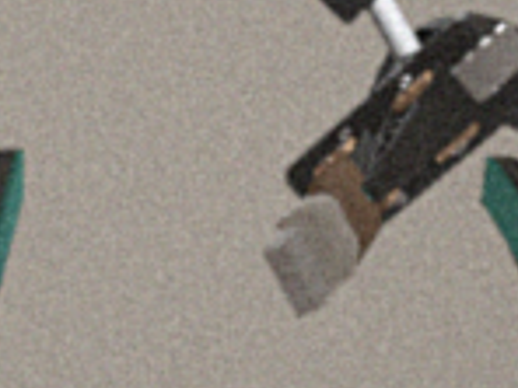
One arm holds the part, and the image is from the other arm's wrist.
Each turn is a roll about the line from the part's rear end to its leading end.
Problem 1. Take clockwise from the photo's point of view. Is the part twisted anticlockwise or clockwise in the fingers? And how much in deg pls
clockwise, 14°
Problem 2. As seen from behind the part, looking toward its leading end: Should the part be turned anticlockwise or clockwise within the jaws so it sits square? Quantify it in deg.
clockwise, 14°
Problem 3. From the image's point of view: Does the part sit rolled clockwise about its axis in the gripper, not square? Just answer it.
yes
